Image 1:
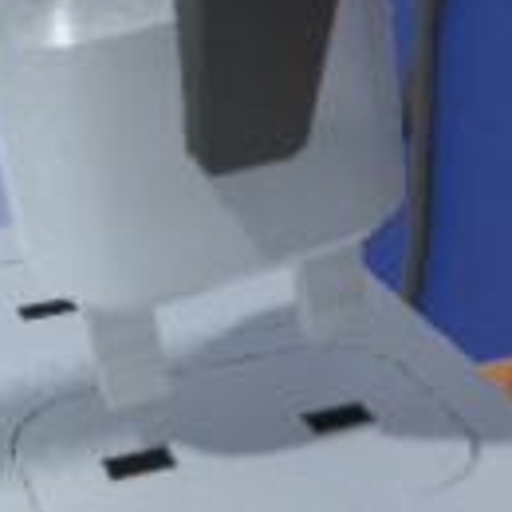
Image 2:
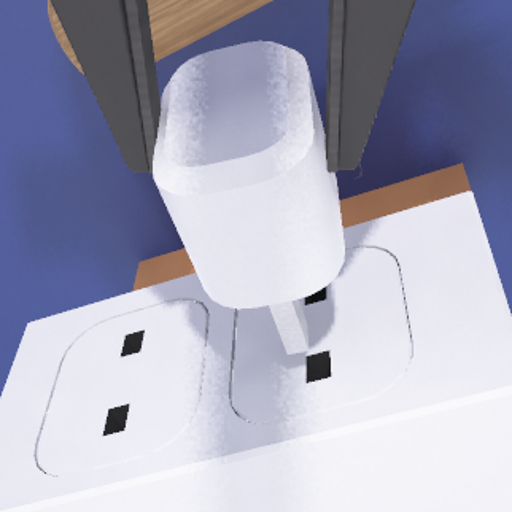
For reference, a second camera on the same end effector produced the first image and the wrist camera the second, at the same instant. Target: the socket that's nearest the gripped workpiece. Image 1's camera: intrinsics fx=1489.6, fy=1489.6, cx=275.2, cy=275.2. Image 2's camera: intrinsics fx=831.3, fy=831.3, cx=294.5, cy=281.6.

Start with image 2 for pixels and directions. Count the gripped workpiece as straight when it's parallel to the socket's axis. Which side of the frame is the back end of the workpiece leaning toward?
Right
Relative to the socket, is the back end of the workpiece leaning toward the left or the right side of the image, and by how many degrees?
Toward the right side, 5 degrees
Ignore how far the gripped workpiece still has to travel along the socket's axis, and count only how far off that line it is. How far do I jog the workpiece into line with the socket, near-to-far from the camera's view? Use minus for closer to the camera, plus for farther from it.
-1.0 mm
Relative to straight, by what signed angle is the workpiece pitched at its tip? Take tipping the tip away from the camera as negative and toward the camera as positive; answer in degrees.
-9°
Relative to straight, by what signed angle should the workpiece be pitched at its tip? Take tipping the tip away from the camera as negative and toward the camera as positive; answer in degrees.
+9°
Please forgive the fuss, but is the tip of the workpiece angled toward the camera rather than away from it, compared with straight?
No
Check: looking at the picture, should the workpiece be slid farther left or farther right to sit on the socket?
Farther right
